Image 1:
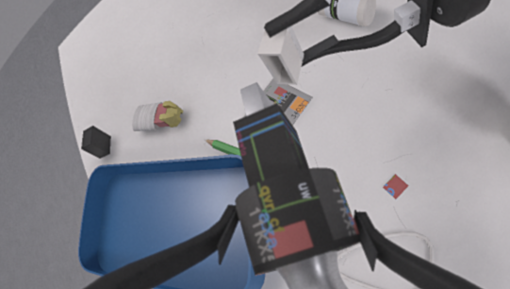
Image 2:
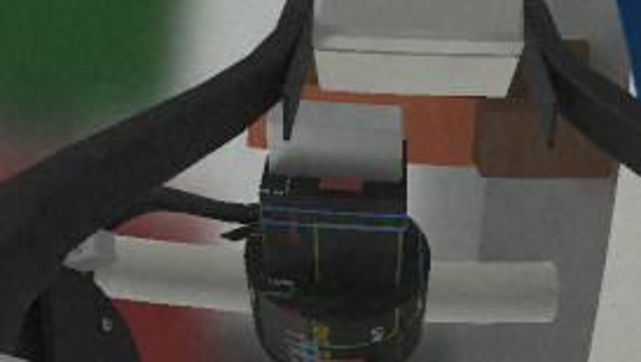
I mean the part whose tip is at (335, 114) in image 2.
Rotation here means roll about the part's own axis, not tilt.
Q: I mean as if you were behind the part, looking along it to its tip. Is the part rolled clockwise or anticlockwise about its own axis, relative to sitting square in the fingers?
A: anticlockwise
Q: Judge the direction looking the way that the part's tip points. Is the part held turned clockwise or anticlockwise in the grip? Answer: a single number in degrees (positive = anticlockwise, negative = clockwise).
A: 18
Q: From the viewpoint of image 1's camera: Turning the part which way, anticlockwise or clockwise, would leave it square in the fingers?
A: clockwise
